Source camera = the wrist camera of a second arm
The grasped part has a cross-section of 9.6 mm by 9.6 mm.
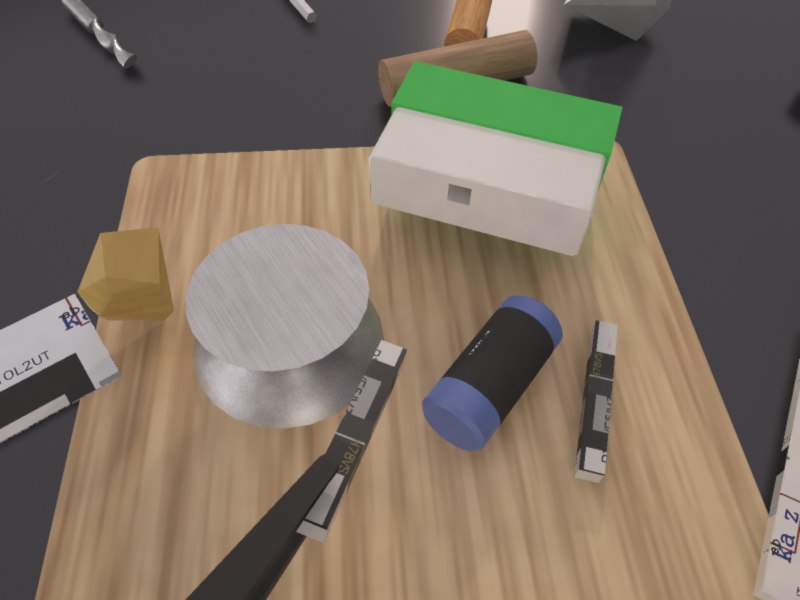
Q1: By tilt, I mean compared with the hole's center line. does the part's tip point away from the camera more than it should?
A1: yes
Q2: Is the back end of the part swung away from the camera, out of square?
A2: No
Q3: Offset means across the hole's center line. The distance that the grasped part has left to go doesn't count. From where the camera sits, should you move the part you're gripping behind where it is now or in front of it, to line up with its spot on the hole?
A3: Behind
